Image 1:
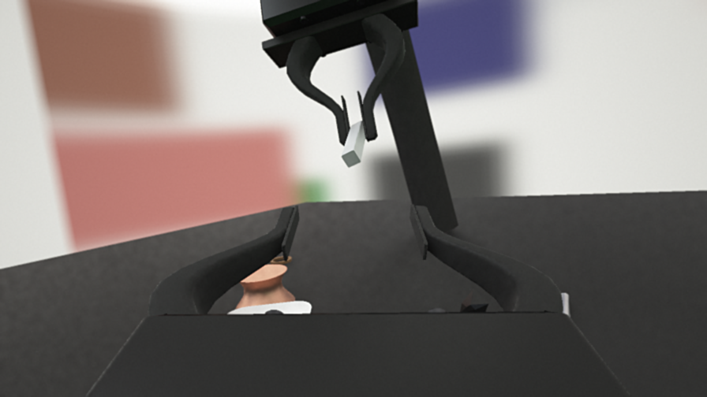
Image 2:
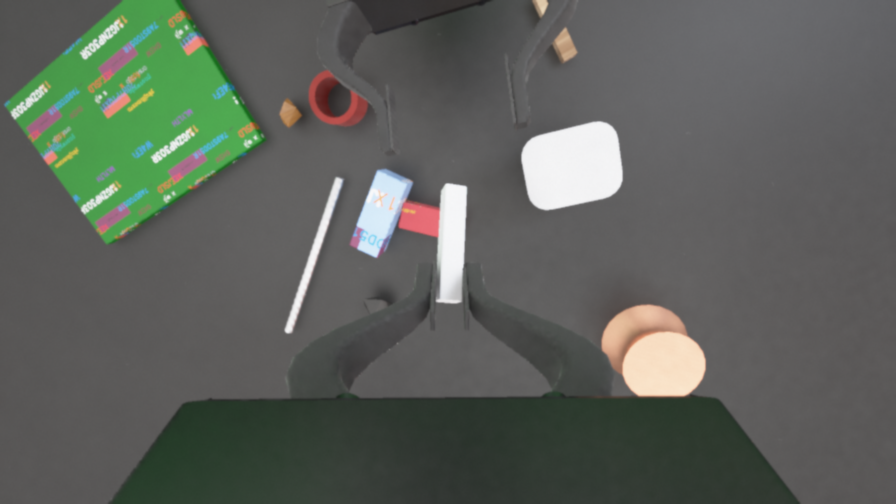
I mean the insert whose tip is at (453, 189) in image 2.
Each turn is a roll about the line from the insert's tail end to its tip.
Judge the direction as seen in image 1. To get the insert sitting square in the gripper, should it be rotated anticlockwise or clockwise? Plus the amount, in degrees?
15° clockwise
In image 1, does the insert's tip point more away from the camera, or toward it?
Toward
